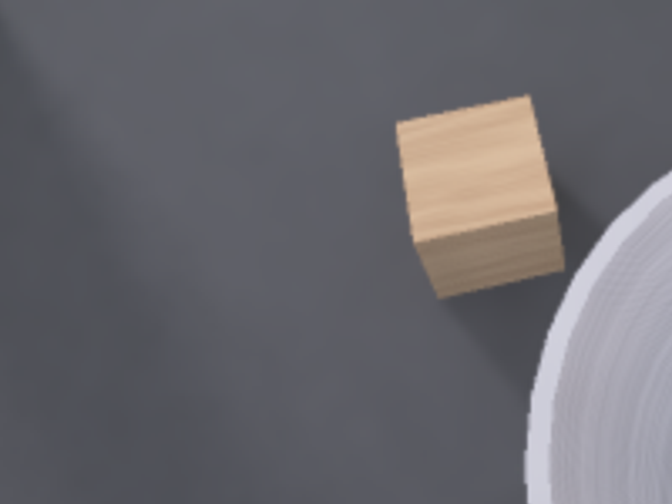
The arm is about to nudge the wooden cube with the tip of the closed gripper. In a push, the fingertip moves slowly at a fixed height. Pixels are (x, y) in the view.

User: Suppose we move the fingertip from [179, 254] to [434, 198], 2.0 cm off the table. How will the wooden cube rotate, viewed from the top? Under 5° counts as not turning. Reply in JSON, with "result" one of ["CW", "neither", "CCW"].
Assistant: {"result": "neither"}
